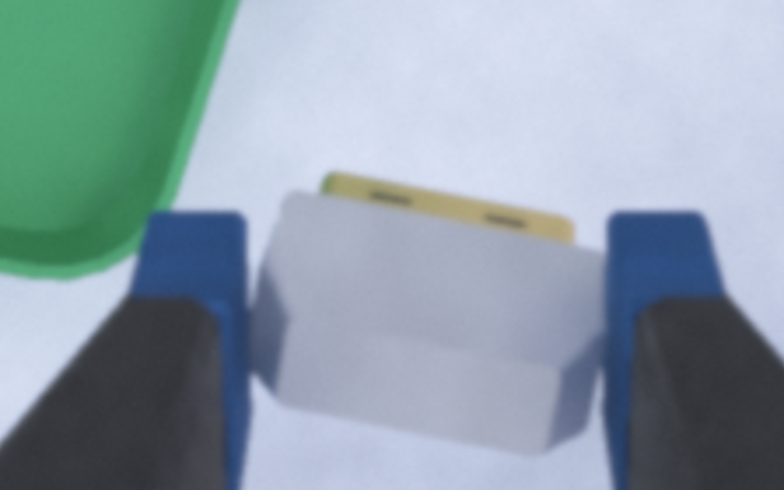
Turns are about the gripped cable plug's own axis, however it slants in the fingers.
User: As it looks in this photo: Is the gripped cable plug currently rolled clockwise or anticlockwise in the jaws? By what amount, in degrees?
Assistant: 10° clockwise
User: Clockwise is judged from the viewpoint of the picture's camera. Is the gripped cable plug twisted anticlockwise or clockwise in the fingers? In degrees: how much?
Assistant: 10° clockwise
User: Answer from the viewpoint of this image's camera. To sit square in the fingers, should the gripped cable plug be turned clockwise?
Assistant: no
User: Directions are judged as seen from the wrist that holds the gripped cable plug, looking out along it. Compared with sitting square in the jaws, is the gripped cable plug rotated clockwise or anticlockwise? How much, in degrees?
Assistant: 10° clockwise
